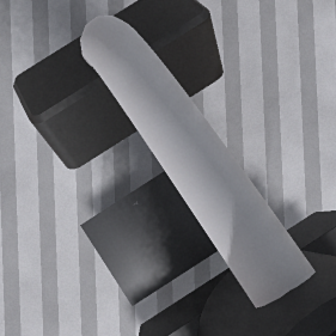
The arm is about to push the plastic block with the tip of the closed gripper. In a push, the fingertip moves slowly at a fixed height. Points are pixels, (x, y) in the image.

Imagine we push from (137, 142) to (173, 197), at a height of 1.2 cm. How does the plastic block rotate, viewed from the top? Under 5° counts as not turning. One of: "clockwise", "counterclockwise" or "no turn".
clockwise
